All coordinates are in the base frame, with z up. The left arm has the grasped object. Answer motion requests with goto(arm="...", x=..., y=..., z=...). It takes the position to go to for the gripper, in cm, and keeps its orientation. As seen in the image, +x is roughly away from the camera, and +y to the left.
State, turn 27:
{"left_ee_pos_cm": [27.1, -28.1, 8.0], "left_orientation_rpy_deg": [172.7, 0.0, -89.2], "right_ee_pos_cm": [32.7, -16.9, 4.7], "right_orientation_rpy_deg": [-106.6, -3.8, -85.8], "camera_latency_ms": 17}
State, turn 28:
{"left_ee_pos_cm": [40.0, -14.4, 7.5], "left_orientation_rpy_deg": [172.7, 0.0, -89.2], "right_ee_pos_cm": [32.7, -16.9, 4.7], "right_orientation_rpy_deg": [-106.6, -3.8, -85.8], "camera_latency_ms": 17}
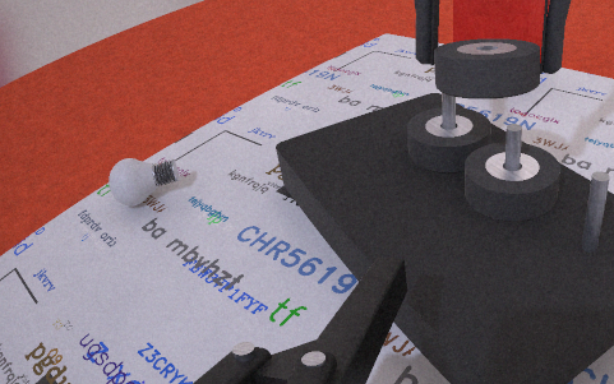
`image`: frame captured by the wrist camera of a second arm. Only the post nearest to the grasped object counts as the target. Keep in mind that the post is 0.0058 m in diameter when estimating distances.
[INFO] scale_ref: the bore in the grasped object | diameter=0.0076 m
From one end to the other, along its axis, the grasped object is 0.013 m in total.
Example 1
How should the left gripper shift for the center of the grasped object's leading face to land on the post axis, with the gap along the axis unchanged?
goto(arm="left", x=40.1, y=-15.4, z=7.5)

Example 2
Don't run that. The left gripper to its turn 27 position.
goto(arm="left", x=27.1, y=-28.1, z=8.0)
